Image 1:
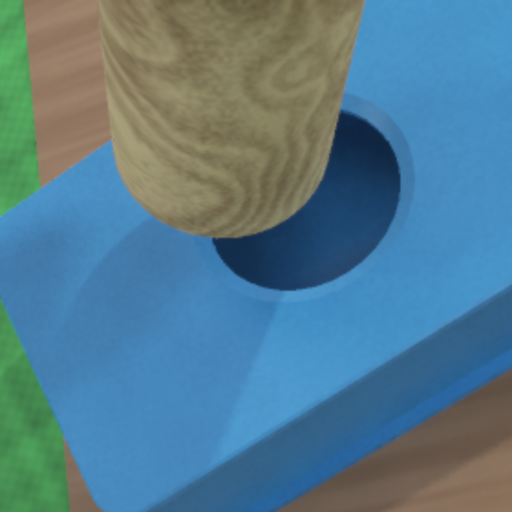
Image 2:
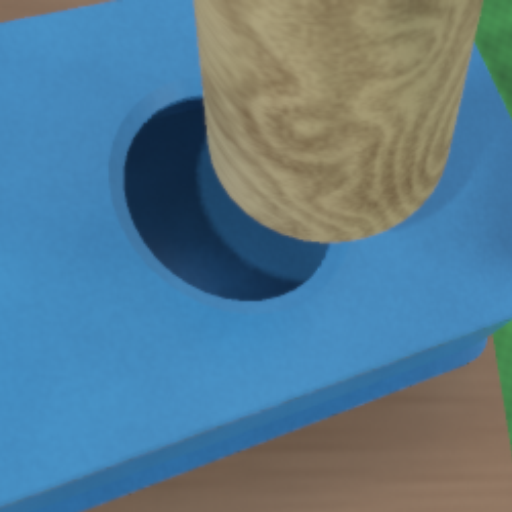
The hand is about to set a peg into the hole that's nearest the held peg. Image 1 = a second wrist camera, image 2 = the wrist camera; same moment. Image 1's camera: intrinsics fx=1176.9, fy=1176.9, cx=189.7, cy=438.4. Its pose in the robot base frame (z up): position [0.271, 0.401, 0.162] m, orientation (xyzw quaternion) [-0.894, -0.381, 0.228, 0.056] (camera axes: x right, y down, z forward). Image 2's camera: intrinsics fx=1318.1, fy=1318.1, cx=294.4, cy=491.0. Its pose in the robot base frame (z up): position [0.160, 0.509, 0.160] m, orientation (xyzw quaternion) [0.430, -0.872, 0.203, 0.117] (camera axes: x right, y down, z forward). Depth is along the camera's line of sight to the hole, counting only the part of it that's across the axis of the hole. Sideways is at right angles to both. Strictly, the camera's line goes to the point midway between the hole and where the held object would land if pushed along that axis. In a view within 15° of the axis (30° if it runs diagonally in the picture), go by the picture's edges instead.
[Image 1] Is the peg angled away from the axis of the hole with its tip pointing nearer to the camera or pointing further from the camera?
Further
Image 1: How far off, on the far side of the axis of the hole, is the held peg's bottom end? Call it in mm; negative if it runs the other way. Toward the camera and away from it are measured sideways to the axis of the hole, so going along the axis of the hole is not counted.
2.3
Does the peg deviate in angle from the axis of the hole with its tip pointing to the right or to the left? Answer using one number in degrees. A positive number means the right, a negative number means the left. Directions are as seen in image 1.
-18.9
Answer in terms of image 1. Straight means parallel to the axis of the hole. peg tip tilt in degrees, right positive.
-18.9
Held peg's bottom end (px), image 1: [221, 139]
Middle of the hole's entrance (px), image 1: [298, 193]
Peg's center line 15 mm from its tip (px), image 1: [225, 67]
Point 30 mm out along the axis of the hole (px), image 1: [222, 69]
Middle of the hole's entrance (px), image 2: [235, 192]
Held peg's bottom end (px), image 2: [329, 133]
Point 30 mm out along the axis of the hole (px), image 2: [337, 55]
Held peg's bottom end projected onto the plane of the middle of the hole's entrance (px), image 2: [274, 200]
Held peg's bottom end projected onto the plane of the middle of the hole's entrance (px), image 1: [262, 200]
